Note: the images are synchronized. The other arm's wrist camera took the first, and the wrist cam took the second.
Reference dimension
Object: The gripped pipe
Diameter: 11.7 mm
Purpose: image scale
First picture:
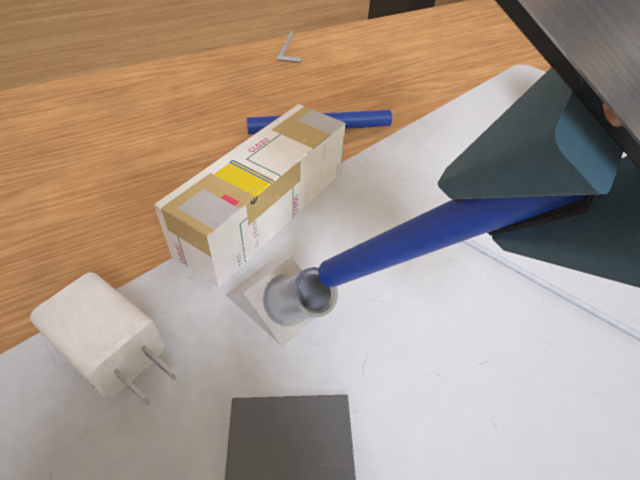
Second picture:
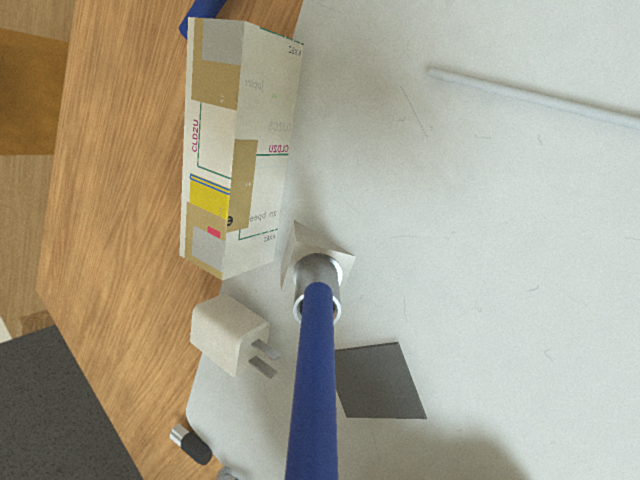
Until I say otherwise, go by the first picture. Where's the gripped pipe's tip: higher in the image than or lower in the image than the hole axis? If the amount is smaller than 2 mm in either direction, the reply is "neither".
higher
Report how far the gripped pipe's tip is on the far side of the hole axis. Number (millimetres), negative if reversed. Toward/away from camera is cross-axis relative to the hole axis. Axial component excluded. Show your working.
The first picture: tip at [330, 273], hole at [316, 291]
The second picture: tip at [318, 294], hole at [317, 311]
Let g be the gap along the axis, d the offset away from the first picture's camera, and s the offset downward in the first picture
s ≈ -5.4 mm
In the first picture it looks 7.8 mm out along the axis: 0.48 g + 0.88 d + 0.03 s = 7.8
In the second picture it looks -6.6 mm out along the axis: 0.61 g - 0.64 d + 0.47 s = -6.6
Solving: g = 1.8 mm, d = 8.1 mm
Final answer: 8.1
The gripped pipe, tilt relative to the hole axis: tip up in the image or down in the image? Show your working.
Tip at [330, 273]
50 mm back along its center line: [409, 240]
If it were straight, that would be at [408, 246]
The difference has a component of 5.7 px up in the image
At about 3.21 px/mm, that's 5.7 / 3.21 = 1.8 mm
Its tail end leans asin(1.8 / 50) = 2° that way, so its tip points down in the image
Final answer: down
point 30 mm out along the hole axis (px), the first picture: [356, 280]
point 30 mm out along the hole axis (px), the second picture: [316, 365]
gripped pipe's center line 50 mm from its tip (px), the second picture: [314, 393]
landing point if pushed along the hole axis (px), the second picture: [318, 291]
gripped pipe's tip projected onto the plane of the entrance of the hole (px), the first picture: [328, 274]
